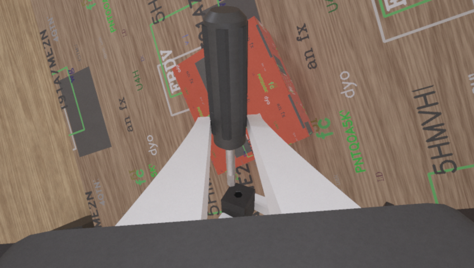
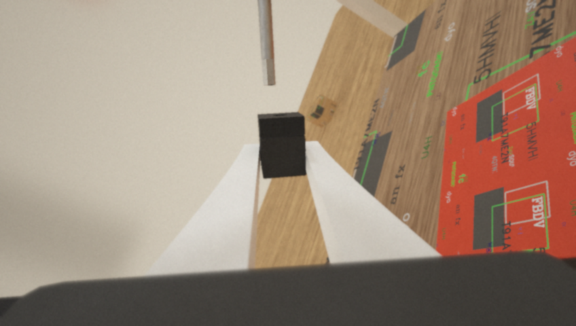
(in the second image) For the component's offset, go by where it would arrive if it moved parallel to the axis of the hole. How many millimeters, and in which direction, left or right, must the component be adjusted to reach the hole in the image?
3.5 mm, right

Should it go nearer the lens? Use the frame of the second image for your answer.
Yes
